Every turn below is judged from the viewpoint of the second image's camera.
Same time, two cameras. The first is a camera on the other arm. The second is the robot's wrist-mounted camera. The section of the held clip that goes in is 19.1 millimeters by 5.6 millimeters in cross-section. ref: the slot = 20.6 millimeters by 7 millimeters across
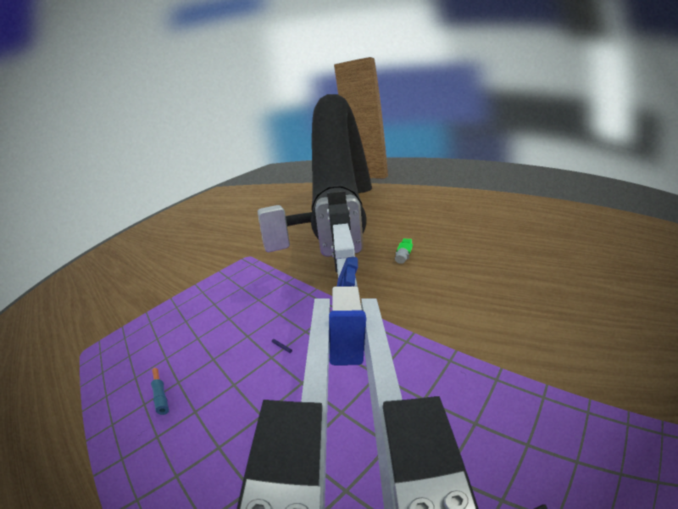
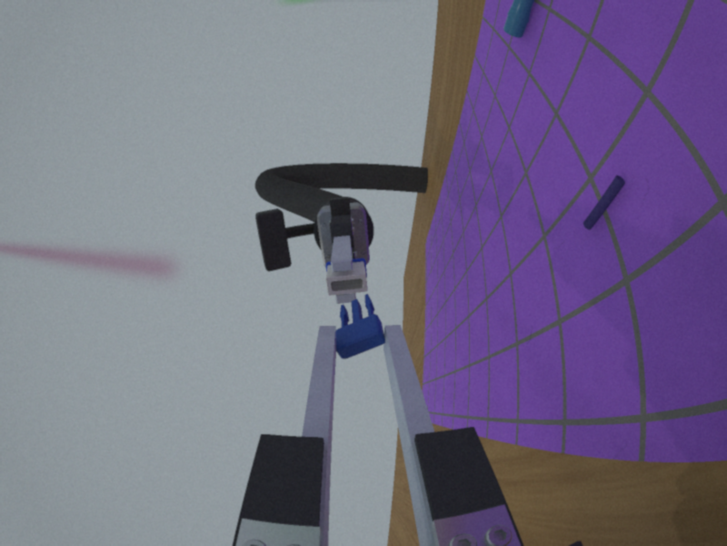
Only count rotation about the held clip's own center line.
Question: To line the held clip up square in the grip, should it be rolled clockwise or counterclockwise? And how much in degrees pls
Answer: Clockwise, 25°
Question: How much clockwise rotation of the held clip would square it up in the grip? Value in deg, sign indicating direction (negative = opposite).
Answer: 25
